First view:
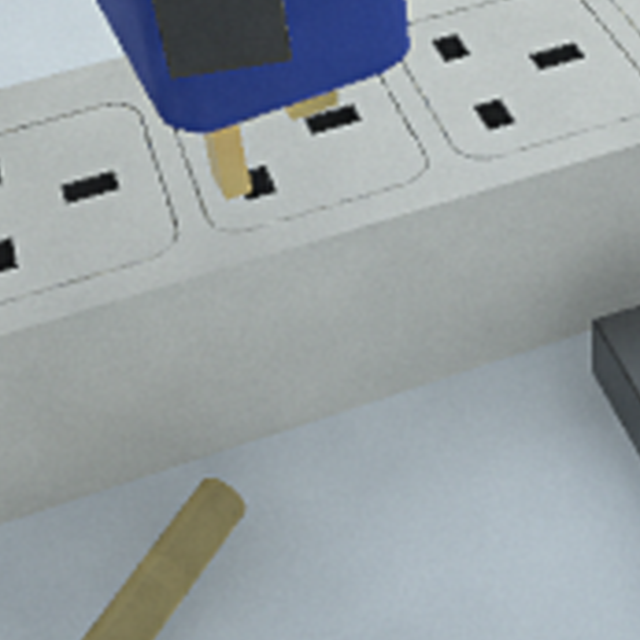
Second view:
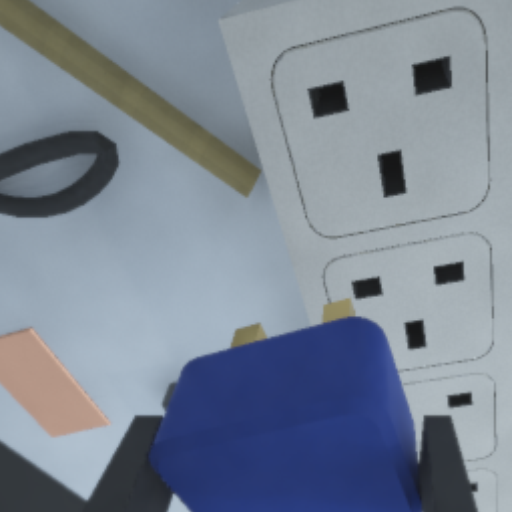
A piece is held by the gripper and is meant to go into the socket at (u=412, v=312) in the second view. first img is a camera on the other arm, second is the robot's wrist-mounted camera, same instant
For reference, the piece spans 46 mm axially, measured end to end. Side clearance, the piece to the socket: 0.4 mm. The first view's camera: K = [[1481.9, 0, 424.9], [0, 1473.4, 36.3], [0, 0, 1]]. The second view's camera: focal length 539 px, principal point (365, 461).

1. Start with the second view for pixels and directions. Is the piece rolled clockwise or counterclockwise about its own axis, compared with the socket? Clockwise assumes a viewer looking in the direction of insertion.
counterclockwise
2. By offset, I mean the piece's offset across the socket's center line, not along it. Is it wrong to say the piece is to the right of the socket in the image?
Yes
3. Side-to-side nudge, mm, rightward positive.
26.7 mm
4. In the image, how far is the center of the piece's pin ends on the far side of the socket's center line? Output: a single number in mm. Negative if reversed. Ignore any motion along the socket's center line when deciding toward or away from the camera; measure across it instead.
-3.0
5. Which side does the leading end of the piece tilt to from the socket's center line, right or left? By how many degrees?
0°
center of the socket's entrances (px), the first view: (292, 130)
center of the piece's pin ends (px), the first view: (266, 123)
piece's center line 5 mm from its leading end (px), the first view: (261, 98)
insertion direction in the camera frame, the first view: [0.08, 0.80, 0.59]
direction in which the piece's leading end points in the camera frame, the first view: [0.08, 0.80, 0.59]
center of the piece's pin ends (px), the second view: (309, 352)
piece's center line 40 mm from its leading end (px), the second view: (294, 474)
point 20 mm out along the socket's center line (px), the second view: (417, 354)
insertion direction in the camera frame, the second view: [0.00, -0.72, 0.69]
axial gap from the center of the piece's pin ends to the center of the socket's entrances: 23.7 mm
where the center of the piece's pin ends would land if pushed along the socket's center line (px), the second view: (315, 302)
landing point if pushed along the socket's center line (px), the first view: (286, 234)
